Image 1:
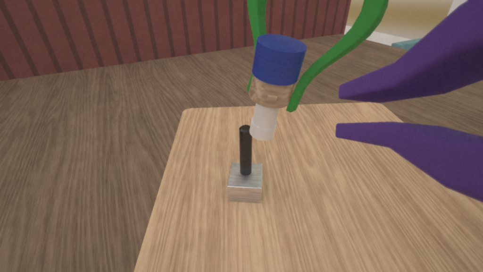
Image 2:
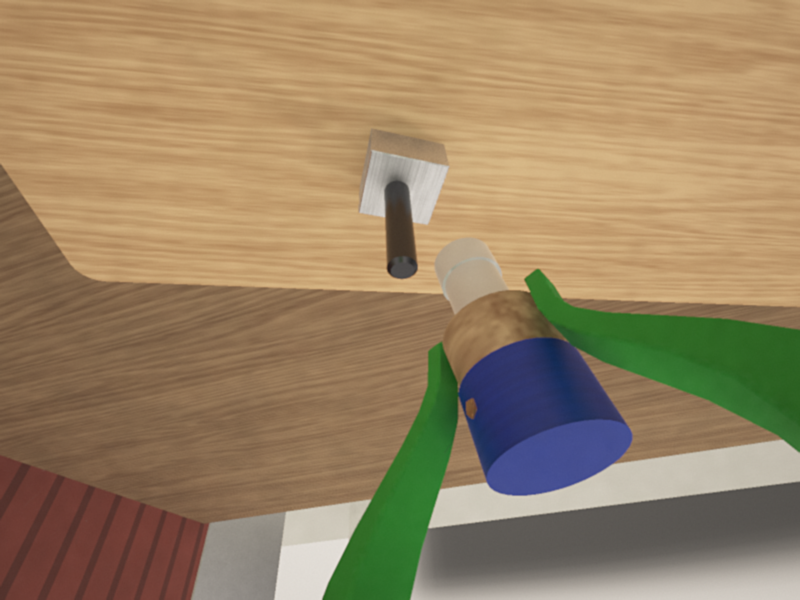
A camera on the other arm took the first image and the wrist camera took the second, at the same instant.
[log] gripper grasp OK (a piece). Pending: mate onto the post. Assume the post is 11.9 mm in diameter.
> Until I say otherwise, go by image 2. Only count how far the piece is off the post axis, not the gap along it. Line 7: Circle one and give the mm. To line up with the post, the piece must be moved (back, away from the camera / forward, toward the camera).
Back, away from the camera, 6.1 mm
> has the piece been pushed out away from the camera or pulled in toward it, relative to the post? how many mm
pulled in toward the camera, 6.1 mm
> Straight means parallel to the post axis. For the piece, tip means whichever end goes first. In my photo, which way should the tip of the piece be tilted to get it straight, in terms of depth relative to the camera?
Toward the camera
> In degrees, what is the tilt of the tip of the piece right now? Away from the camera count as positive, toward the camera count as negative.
+6°
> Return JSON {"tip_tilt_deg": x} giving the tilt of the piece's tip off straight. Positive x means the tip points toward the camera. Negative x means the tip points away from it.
{"tip_tilt_deg": -6}
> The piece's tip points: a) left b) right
a
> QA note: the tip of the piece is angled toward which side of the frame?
Left
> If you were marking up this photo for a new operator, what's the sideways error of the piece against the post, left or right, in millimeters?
Right, 21.5 mm
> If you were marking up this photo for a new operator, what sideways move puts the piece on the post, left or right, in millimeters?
Left, 21.5 mm
